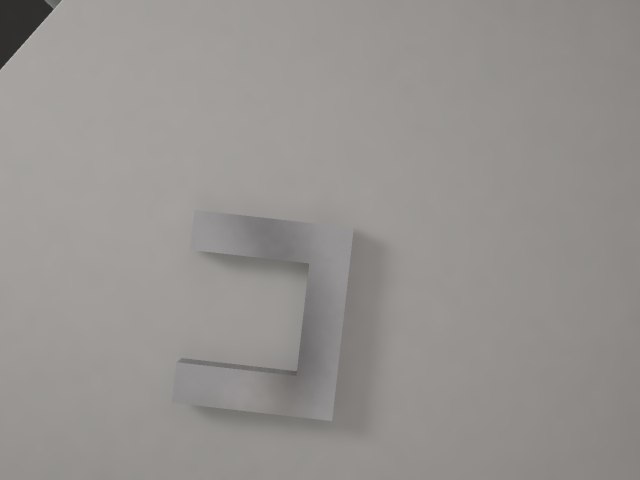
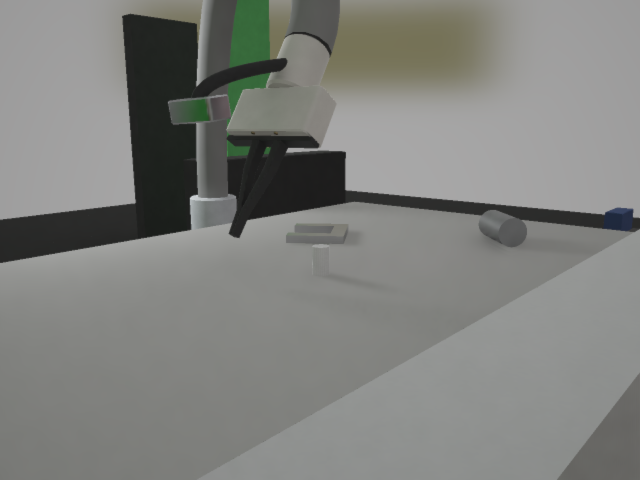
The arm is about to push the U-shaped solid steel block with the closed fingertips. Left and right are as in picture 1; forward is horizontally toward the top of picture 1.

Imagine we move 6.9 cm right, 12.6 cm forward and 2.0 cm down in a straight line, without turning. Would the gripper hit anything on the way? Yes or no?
No
